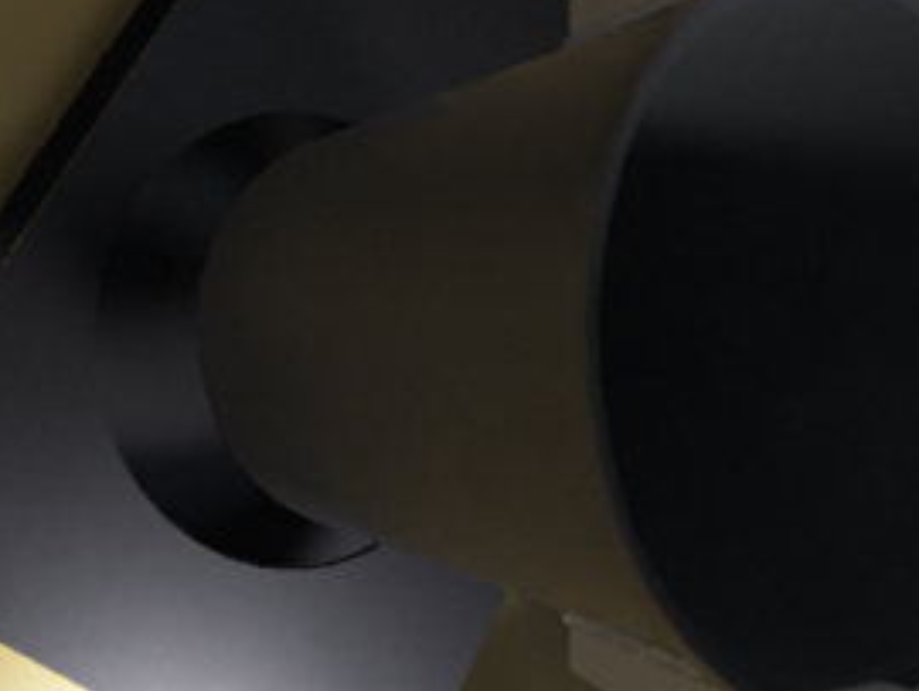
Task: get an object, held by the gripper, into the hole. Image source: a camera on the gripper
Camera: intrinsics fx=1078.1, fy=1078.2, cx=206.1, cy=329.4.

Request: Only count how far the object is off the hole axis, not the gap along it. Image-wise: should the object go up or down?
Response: Down

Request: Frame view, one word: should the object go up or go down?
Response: down

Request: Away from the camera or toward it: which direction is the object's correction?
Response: Toward the camera.

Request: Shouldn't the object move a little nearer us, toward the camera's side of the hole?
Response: Yes
